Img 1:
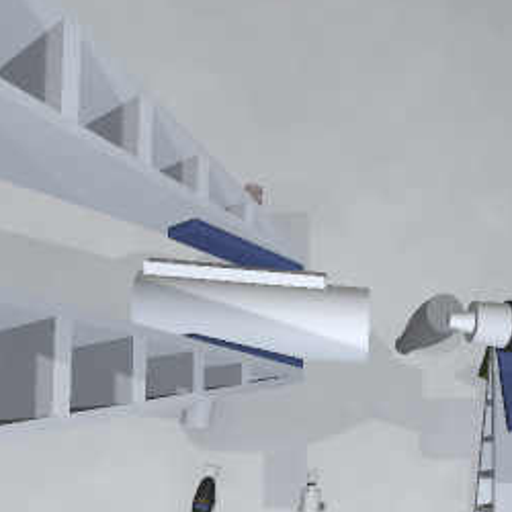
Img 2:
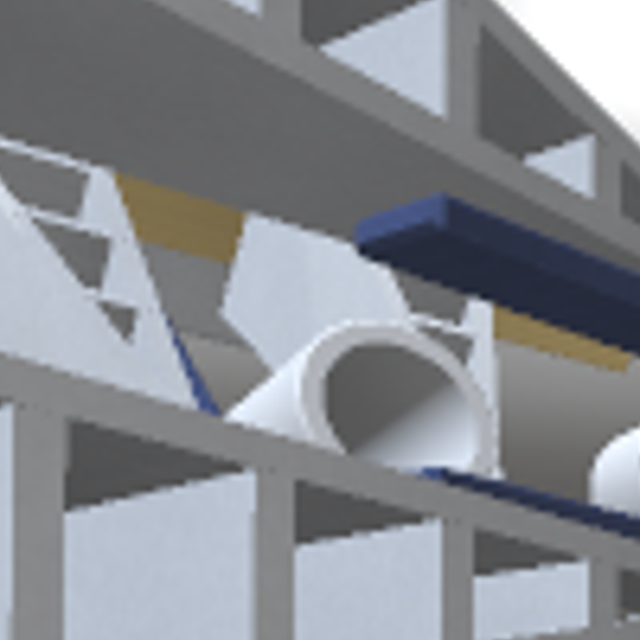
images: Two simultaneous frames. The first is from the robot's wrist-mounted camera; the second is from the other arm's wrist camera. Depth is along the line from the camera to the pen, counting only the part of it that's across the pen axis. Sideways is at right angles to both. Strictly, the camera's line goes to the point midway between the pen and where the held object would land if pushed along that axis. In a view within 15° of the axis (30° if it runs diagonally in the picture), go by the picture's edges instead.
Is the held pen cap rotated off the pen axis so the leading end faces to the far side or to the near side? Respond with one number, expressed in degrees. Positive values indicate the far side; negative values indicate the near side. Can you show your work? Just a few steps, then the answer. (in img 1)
If it were straight, the held pen cap would be seen about 81° from end-on
It's seen about 88° from end-on
Its back end leans 88 - 81 = 7° to the far side, so its leading end points to the near side
Answer: -7
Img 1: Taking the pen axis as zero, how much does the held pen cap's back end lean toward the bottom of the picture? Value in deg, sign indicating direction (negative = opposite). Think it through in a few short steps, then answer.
Leading end at (368, 326)
30 mm back along its center line: (228, 317)
If it were straight, that would be at (226, 312)
The difference has a component of 5.3 px toward the bottom of the picture
At about 4.76 px/mm, that's 5.3 / 4.76 = 1.1 mm
Its back end leans asin(1.1 / 30) = 2° that way, so its leading end points toward the top of the picture
Answer: 2
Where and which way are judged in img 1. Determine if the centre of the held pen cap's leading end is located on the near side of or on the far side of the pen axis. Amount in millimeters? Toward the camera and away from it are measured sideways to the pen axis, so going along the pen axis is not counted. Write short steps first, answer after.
Img 1: leading end at (368, 326), pen at (448, 319)
Img 2: leading end at (402, 416), pen at (614, 514)
Let g be the gap along the axis, d the offset away from img 1's camera, and s the offset downward in img 1
s ≈ 3.8 mm
In img 1 it looks 18.4 mm out along the axis: 0.95 g + 0.3 d = 18.4
In img 2 it looks -12.8 mm across the axis (down is positive): 0.99 d - 0.16 s = -12.8
Solving: g = 23.3 mm, d = -12.3 mm
Answer: 12.3 mm to the near side
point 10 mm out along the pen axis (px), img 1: (412, 315)
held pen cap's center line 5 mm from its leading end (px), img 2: (378, 433)
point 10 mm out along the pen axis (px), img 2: (553, 532)
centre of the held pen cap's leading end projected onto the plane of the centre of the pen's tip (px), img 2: (532, 361)
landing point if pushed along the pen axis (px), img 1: (462, 336)
